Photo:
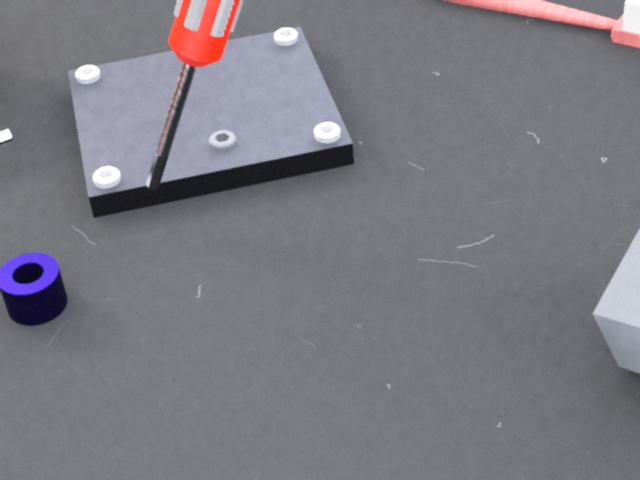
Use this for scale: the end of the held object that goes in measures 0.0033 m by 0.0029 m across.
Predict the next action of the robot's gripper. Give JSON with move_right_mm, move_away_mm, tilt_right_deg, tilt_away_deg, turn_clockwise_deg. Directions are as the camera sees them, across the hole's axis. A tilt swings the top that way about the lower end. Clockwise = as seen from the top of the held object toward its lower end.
{"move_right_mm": 19.8, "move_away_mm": 19.5, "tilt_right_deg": -24, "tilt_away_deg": -5, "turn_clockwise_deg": -18}
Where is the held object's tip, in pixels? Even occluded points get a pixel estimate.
[152, 186]
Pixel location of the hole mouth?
[222, 137]
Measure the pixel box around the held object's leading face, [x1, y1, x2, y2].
[146, 183, 158, 190]
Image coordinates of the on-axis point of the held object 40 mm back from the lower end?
[196, 45]
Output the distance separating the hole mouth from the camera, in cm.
32.3 cm
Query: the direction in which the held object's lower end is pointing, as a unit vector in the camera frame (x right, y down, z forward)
[-0.33, 0.80, 0.50]
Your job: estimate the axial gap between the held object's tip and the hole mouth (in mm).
2.9 mm
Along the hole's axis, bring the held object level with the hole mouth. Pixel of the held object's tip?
[153, 195]
